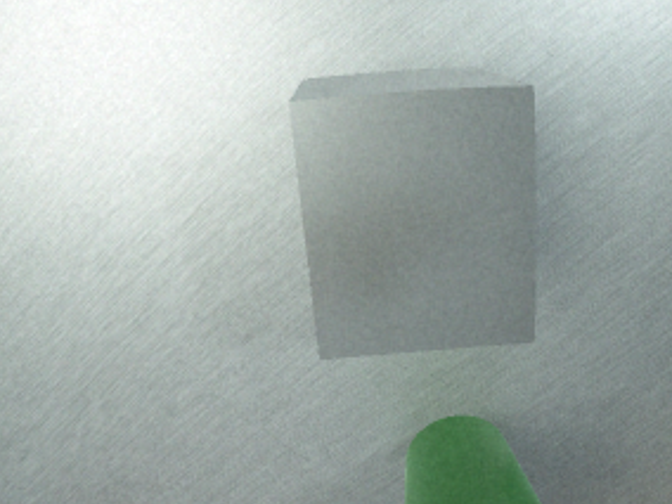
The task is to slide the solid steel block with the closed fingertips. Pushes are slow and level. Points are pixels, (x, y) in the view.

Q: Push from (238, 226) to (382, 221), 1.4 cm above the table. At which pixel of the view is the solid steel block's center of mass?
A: (407, 191)

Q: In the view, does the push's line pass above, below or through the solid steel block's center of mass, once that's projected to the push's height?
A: Below it

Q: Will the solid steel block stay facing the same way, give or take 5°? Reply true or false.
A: false
